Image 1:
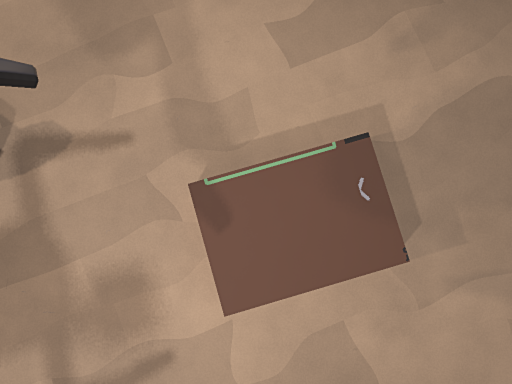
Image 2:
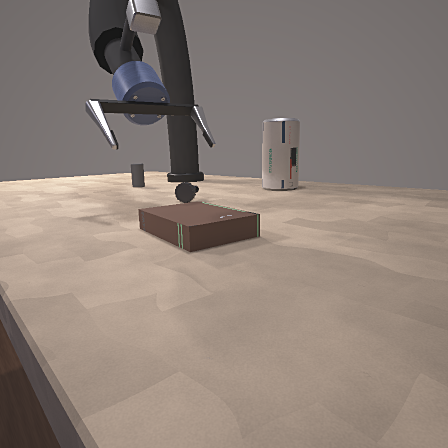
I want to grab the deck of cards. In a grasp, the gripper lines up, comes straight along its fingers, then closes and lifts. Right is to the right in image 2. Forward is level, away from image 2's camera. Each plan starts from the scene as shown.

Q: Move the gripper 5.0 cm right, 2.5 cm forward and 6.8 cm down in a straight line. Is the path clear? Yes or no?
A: Yes

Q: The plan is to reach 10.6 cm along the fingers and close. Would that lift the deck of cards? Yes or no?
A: Yes
